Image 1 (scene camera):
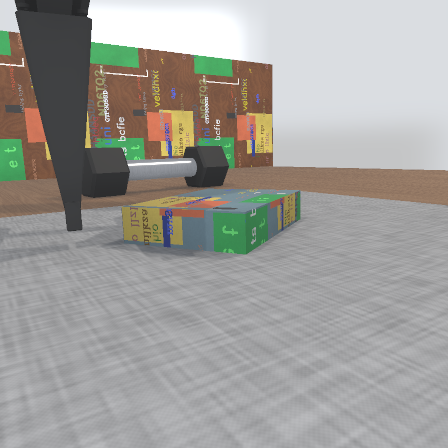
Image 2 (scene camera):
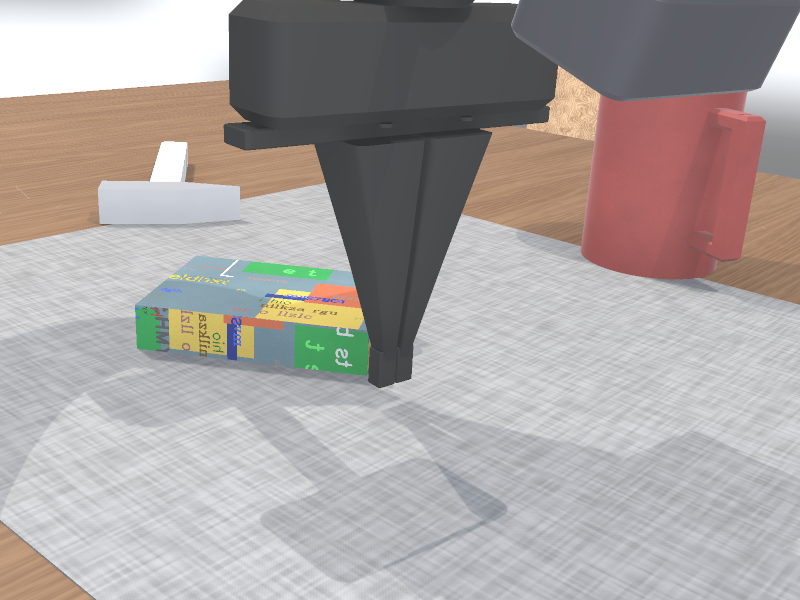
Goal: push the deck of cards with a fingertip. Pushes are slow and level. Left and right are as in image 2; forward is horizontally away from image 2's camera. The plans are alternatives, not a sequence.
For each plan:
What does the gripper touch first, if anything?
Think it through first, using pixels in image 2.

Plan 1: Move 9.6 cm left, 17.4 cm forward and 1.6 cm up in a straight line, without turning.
Path of the gripper's tip: (389, 380) to (214, 204)
Height above the table: 0.9 cm to 2.5 cm
After 1.9 cm, a finger hits the deck of cards at (369, 331).
Answer: The deck of cards

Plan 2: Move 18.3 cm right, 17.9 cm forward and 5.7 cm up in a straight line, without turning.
Path of the gripper's tip: (389, 380) to (744, 155)
Height above the table: 0.9 cm to 6.6 cm
After 21.3 cm, a finger hits the mug at (732, 117).
Answer: The mug

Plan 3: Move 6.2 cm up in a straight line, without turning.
Path of the gripper's tip: (389, 380) to (398, 216)
Height above the table: 0.9 cm to 7.1 cm
Nothing is in the way.
Answer: Nothing
